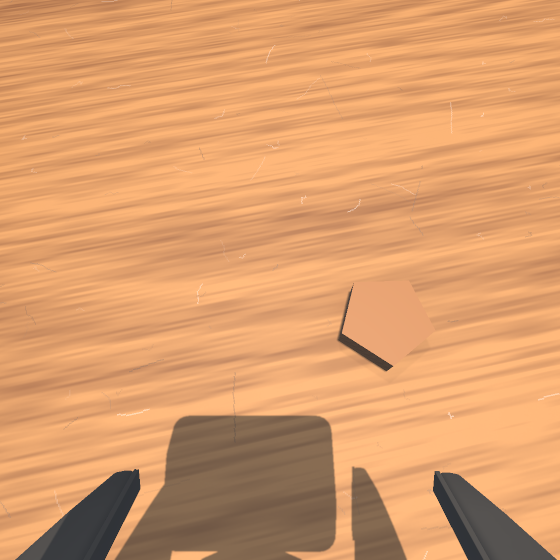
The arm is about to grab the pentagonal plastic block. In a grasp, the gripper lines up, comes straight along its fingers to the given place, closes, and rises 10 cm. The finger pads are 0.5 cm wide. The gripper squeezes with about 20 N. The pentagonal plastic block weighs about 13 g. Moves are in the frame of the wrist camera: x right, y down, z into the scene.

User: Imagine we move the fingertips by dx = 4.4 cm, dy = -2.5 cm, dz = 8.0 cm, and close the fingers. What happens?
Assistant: The fingers miss it, and close on air.
